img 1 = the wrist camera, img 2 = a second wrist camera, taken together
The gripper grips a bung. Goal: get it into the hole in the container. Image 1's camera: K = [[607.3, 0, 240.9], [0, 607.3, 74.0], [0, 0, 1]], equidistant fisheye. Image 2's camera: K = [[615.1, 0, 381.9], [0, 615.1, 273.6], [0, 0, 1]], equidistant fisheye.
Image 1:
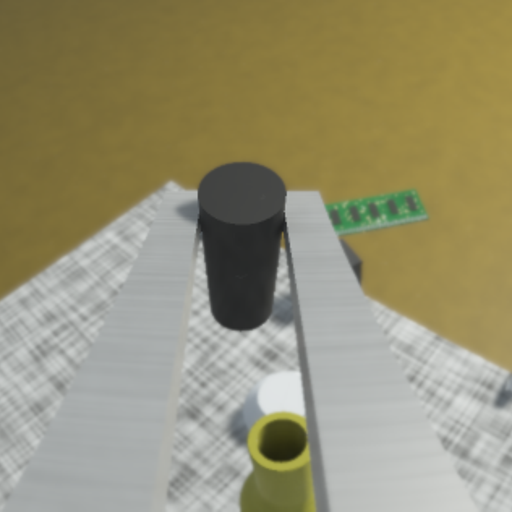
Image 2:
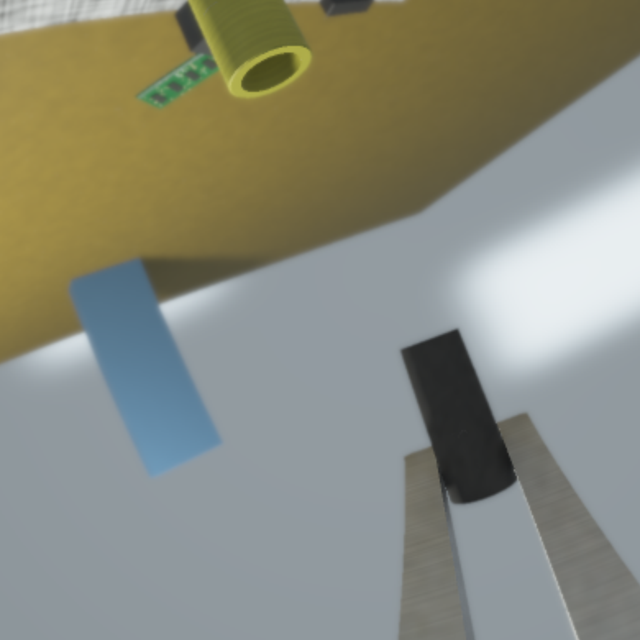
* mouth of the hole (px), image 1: (281, 440)
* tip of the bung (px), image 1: (241, 305)
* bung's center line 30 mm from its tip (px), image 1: (242, 203)
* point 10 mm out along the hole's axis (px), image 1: (279, 426)
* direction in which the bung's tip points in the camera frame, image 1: [0.00, 0.83, 0.56]
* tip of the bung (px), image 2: (428, 338)
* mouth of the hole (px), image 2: (271, 72)
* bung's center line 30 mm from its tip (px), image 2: (479, 476)
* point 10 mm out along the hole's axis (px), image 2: (290, 110)
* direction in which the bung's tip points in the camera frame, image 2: [-0.34, -0.93, 0.12]
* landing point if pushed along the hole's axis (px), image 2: (290, 66)
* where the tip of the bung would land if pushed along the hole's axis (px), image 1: (266, 436)
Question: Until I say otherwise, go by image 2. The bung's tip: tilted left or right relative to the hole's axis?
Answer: right
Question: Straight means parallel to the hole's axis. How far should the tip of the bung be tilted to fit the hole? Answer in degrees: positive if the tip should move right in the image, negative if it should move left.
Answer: -6°
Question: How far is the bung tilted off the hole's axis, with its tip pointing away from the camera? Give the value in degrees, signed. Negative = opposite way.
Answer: +2
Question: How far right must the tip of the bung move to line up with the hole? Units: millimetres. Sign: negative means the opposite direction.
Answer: -4.4
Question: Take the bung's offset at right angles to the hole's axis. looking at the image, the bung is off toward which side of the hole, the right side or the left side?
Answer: the right side
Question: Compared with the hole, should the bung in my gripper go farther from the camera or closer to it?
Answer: It should go closer to the camera.
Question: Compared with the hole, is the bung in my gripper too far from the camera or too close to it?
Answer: It's too far from the camera.
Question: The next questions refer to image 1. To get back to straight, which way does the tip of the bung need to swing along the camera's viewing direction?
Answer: Toward the camera
